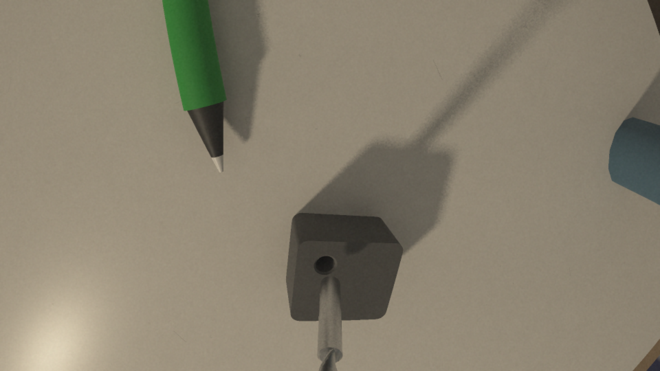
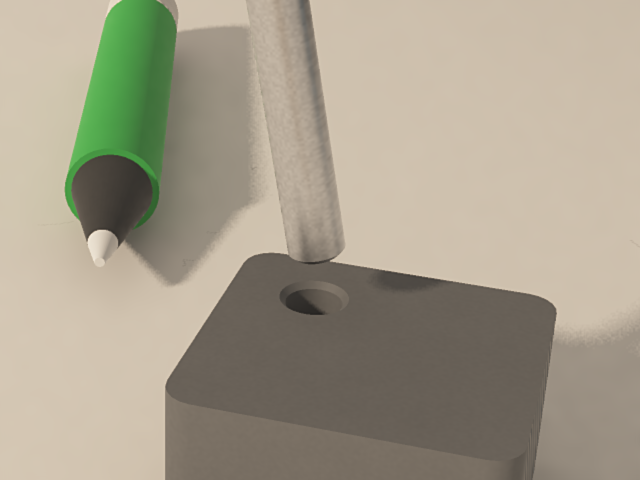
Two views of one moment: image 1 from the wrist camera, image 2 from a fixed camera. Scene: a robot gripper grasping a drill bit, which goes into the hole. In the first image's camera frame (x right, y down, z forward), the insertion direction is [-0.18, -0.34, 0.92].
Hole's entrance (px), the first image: (325, 265)
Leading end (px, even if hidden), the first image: (330, 283)
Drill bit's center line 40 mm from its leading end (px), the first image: (329, 355)
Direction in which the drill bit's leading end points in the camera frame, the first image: [0.00, -0.35, 0.93]
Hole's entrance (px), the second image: (314, 297)
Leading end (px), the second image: (317, 253)
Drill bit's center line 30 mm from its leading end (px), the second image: (286, 53)
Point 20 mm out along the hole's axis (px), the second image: (321, 173)
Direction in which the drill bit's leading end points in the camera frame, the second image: [0.14, 0.88, 0.45]
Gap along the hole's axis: 9.0 mm
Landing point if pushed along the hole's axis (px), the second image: (314, 308)
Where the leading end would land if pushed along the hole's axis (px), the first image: (326, 271)

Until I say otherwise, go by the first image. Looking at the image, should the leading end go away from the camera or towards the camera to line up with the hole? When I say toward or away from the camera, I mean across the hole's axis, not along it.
Towards

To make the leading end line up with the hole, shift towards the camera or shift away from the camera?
Towards

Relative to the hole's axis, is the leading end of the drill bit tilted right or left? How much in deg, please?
Right, 10.6°

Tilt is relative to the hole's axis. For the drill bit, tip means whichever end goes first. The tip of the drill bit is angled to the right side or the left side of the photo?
It is angled to the right side.

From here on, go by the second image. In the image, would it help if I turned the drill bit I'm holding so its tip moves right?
No
